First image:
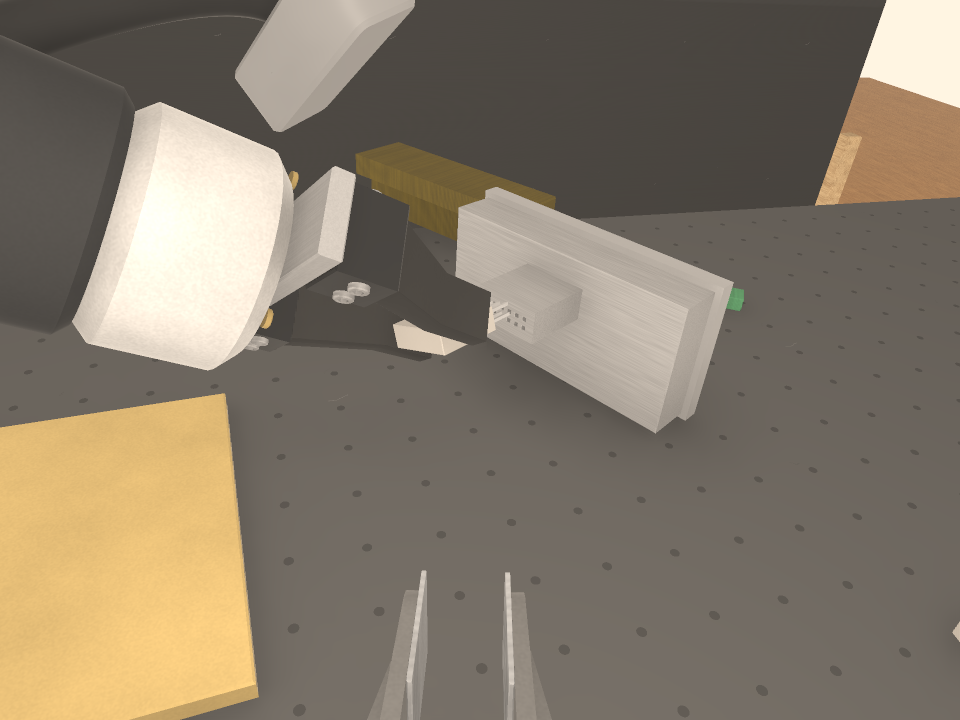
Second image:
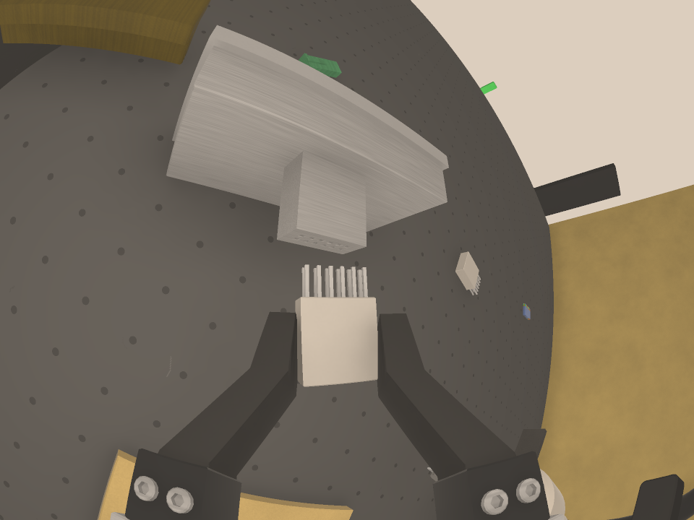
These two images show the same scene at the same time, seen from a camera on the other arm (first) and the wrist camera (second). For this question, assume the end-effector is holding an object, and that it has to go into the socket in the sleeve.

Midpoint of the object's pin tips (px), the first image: (488, 306)
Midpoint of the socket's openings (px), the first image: (504, 314)
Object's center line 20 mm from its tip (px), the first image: (447, 325)
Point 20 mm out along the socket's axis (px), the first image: (465, 333)
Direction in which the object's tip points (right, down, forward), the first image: [0.67, -0.36, 0.65]
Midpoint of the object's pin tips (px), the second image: (334, 267)
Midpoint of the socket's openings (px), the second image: (322, 243)
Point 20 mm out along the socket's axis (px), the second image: (321, 305)
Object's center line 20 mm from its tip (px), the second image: (336, 336)
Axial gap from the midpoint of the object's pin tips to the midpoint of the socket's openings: 0.0092 m
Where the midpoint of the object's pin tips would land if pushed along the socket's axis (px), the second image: (334, 238)
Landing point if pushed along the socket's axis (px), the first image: (506, 298)
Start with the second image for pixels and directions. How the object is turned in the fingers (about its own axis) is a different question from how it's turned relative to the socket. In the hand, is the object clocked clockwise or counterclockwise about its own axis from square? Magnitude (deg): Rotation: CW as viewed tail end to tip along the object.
18° clockwise
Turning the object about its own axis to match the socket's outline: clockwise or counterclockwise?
Clockwise
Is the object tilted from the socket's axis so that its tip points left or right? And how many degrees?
3° left
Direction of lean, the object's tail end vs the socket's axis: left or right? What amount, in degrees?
3° right
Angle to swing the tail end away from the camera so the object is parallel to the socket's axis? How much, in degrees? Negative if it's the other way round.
0
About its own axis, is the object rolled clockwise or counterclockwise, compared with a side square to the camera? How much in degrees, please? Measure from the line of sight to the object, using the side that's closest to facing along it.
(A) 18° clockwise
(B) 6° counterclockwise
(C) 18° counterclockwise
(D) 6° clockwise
A
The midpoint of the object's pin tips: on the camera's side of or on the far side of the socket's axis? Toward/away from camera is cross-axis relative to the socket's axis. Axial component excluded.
Camera's side
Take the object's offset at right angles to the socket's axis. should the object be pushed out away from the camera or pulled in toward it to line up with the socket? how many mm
pushed out away from the camera, 5.2 mm
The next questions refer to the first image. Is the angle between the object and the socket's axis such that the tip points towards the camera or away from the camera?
Away
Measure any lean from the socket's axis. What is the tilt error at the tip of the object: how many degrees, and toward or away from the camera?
3° away from the camera
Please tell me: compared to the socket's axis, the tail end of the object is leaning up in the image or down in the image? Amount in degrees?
0°
